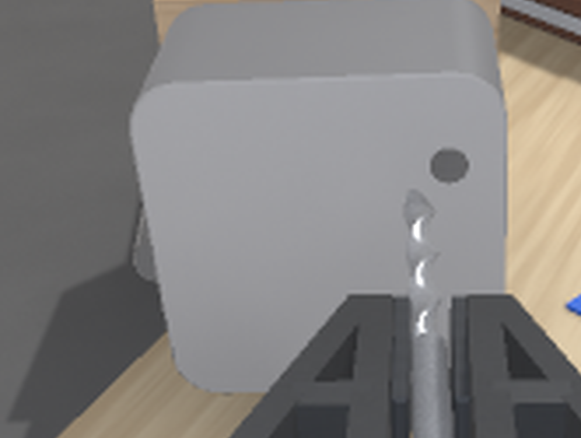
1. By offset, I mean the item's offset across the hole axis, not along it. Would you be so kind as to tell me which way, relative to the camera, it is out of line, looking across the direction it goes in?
Away from the camera

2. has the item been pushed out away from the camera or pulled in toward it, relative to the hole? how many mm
pushed out away from the camera, 2.6 mm

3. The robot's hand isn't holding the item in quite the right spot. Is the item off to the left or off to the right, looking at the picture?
It's off to the left.

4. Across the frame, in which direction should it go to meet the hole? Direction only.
right

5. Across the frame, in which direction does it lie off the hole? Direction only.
left
